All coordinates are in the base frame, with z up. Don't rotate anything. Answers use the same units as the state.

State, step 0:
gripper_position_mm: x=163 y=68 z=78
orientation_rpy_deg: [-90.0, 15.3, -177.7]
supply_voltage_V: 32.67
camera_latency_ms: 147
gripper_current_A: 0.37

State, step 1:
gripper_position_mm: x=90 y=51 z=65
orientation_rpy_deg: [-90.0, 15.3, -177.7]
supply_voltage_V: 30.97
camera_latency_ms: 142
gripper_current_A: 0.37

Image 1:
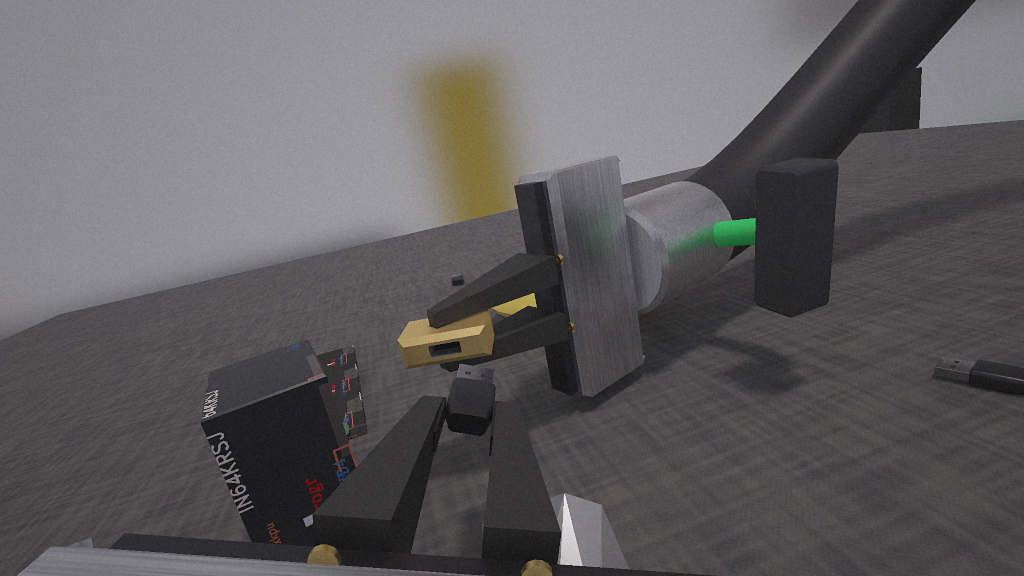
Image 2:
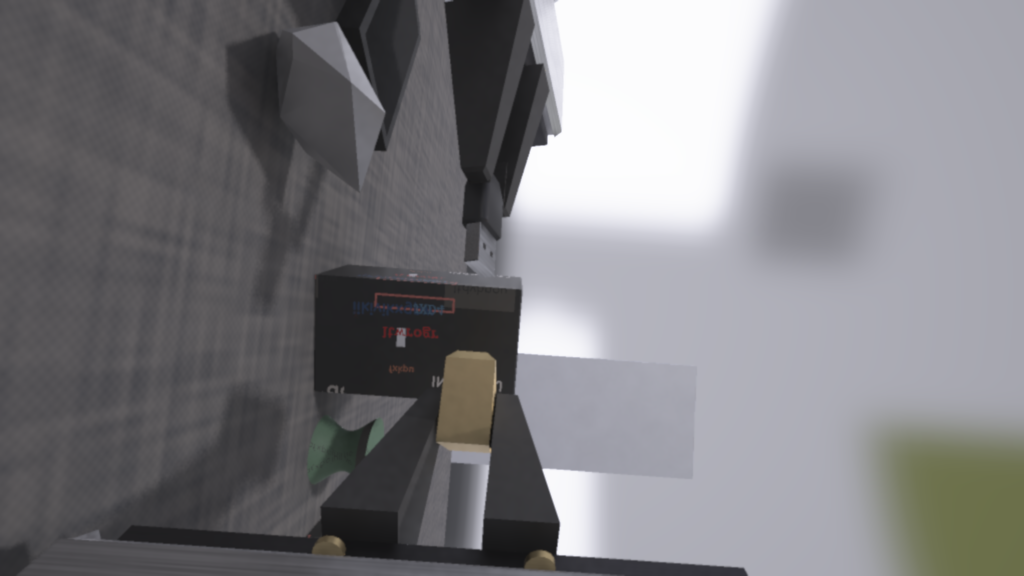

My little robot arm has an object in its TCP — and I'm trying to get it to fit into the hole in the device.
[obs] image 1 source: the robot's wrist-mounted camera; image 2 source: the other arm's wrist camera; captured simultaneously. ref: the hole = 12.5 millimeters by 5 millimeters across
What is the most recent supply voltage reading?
30.97 V
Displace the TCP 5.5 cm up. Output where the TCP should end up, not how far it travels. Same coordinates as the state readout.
x=90 y=51 z=120
